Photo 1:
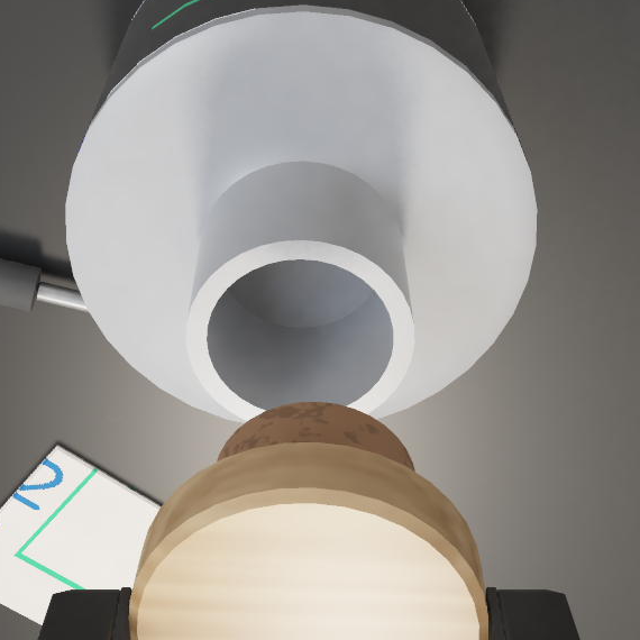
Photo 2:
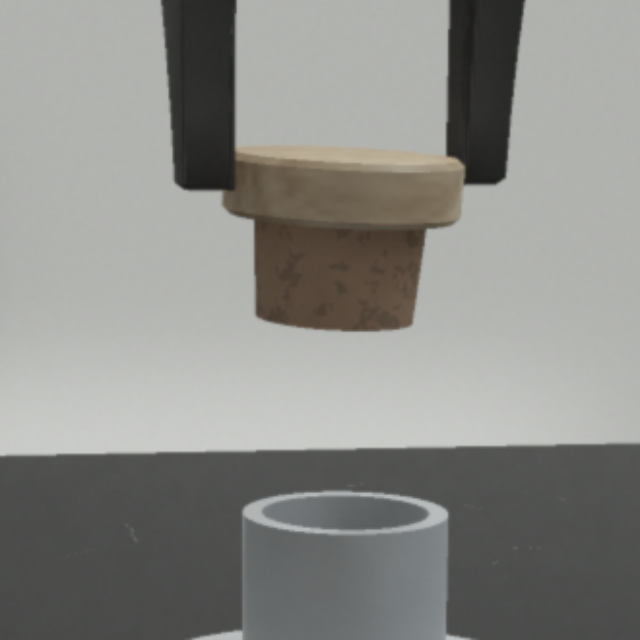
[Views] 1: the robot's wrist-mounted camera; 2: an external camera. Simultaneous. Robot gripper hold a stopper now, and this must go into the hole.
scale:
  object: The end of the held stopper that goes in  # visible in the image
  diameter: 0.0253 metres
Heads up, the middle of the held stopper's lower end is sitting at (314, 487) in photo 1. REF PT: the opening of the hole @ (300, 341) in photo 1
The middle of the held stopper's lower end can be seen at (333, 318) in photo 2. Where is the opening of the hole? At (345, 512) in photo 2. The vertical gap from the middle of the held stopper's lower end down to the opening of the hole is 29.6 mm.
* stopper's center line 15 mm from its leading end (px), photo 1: (310, 574)
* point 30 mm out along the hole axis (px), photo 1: (298, 483)
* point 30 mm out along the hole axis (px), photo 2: (347, 316)
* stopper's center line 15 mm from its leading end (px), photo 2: (340, 218)
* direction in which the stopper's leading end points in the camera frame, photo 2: [-0.04, 0.98, 0.21]
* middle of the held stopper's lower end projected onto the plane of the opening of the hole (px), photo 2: (331, 511)
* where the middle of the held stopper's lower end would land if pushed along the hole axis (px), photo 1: (313, 346)
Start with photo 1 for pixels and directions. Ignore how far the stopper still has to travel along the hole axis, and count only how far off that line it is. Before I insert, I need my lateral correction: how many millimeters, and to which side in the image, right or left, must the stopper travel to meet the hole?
2 mm, left
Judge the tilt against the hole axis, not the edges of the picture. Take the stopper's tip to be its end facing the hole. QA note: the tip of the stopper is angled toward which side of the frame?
Right
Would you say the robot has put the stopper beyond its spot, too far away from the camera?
Yes
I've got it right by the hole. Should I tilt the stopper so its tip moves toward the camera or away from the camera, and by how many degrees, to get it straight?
Tip toward the camera, 3°
